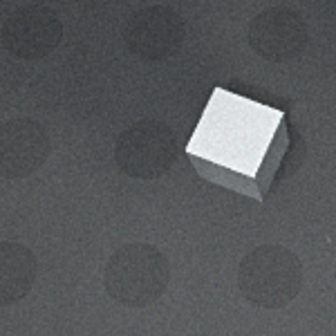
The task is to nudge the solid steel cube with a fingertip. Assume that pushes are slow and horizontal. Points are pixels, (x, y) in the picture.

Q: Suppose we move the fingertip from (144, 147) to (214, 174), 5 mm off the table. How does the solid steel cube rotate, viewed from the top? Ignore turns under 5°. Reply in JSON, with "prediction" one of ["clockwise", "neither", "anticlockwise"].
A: {"prediction": "anticlockwise"}
